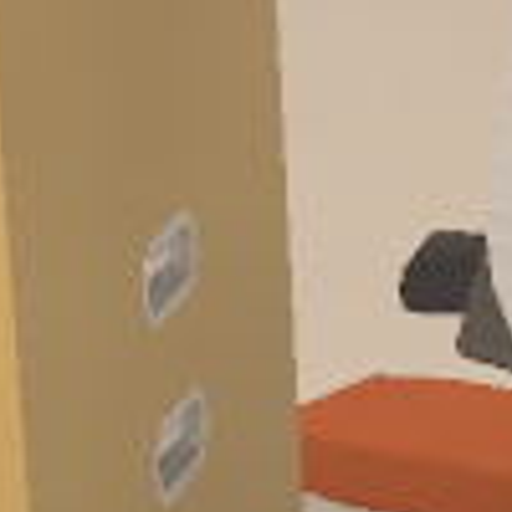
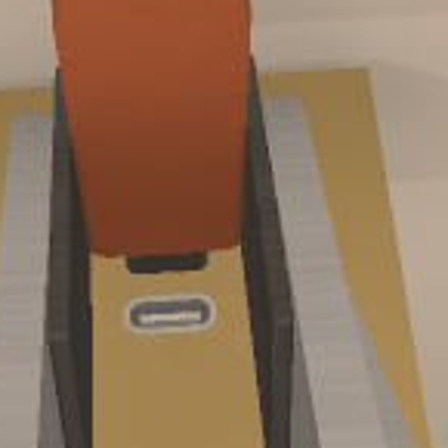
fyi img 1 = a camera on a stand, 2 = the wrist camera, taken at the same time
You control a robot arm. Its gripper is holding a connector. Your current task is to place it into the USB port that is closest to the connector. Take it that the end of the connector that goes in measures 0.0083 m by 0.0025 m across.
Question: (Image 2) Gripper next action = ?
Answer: It's lined up and straight, so guide it straight in.
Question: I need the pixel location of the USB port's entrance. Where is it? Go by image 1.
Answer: [169, 268]
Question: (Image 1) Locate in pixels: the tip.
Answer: [416, 271]
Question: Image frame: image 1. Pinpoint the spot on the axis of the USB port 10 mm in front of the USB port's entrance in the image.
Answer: [363, 270]
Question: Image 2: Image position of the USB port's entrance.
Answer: [170, 314]
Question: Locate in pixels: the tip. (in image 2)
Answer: [166, 262]
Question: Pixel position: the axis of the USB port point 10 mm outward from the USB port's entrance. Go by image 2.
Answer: [167, 273]
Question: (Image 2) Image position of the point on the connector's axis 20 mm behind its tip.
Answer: [160, 161]
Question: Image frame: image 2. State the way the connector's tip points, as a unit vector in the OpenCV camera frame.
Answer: [0.02, 0.54, 0.84]
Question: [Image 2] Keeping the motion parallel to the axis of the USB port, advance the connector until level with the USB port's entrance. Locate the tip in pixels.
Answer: [170, 314]
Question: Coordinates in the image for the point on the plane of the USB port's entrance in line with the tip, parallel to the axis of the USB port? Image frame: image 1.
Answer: [169, 268]
